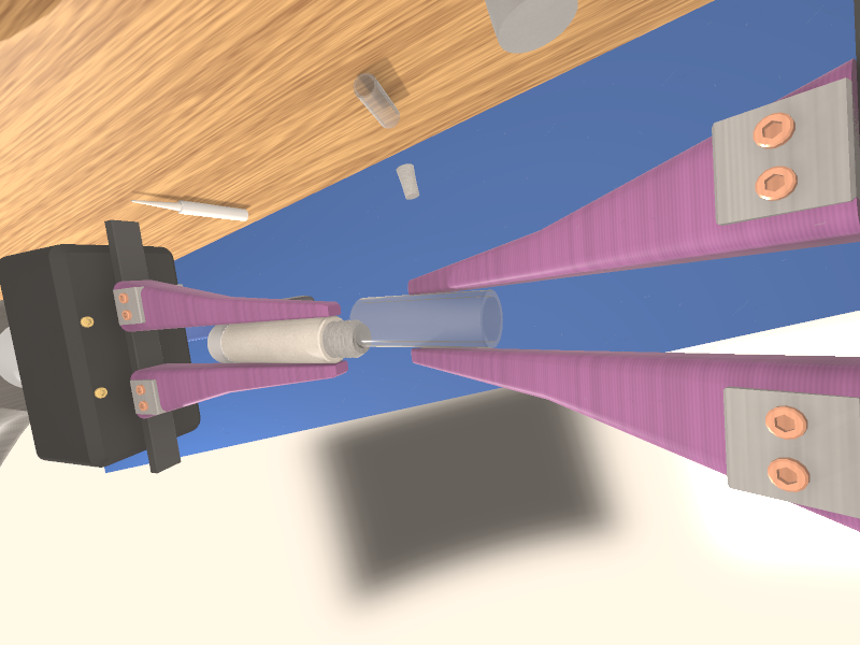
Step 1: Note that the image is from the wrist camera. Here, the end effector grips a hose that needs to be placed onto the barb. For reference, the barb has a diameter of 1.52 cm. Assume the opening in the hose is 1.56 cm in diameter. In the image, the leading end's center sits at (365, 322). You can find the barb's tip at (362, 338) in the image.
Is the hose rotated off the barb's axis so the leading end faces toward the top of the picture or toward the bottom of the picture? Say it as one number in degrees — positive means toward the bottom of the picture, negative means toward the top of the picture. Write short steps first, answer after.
Leading end at (365, 322)
50 mm back along its center line: (482, 319)
If it were straight, that would be at (484, 316)
The difference has a component of 3.3 px toward the bottom of the picture
At about 2.96 px/mm, that's 3.3 / 2.96 = 1.1 mm
Its tail end leans asin(1.1 / 50) = 1° that way, so its leading end points toward the top of the picture
Answer: -1

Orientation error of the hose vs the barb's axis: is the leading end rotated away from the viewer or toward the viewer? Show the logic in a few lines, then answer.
If it were straight, the hose would be seen about 53° from end-on
It's seen about 51° from end-on
Its tail end leans 53 - 51 = 2° toward the viewer, so its leading end points away from the viewer
Answer: Away

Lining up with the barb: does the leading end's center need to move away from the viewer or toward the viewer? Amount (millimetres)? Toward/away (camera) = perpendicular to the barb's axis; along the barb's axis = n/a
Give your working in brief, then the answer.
Leading end at (365, 322), barb at (362, 338)
Gap along the axis ≈ 0.5 mm
Pushed straight on, it lands at (364, 322)
Its miss has a component of 3.1 px away from the viewer
Scale that way ≈ 1.58 px/mm
Offset = 3.1 / 1.58 = 2.0 mm
Answer: 2.0 mm toward
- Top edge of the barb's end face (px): (361, 323)
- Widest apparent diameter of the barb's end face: 30 px
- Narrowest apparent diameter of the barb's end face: 19 px
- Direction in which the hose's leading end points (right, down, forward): [-0.86, 0.02, 0.50]
